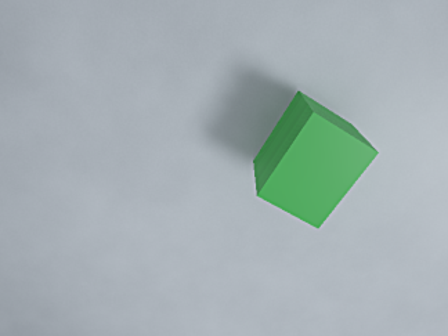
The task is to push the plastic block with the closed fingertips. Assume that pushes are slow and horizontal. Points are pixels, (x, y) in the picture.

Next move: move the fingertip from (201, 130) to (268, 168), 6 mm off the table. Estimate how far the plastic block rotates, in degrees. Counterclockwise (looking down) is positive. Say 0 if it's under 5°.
30
